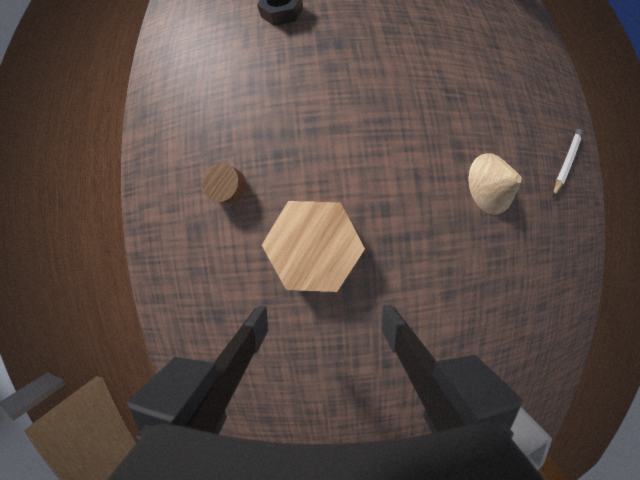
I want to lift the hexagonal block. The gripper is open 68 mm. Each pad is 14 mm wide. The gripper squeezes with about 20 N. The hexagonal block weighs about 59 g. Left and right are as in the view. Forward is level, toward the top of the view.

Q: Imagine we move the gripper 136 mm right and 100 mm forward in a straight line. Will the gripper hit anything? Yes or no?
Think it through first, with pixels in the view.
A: Path of the gripper's tip: [324, 319] to [520, 164]
Height above the table: 66 mm to 66 mm
Nothing is in the way.
Answer: No
